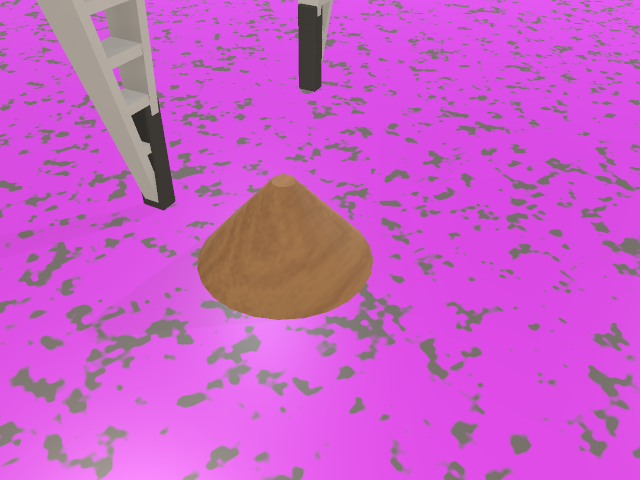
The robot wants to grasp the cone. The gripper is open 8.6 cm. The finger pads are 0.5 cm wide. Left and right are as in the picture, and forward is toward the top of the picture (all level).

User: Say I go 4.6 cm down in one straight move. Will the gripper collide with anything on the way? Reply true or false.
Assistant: true
